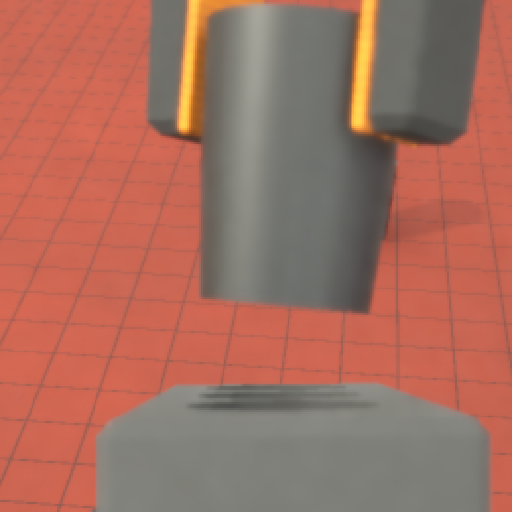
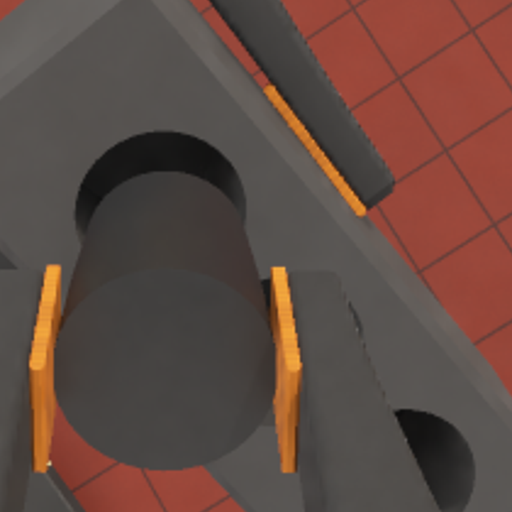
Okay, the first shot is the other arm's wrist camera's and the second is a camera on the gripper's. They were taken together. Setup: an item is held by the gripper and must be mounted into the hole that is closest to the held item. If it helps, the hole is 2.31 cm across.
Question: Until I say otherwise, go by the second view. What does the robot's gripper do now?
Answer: Swing the item's tail end 6 degrees right, pivoting on its leading end. Then push it straight in.
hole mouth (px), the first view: x=283, y=404
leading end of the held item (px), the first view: x=284, y=306
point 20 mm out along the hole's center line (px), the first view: x=281, y=236
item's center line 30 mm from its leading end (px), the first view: x=307, y=50
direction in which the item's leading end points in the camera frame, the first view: [-0.09, 0.99, 0.07]
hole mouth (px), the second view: x=161, y=213
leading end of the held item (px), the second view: x=166, y=246
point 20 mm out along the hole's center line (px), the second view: x=176, y=272
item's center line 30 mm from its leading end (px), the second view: x=165, y=361
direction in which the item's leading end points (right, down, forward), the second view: [-0.01, -0.33, 0.94]
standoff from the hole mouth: 11.7 mm
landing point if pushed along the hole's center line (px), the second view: x=157, y=212
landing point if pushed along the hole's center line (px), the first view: x=285, y=404
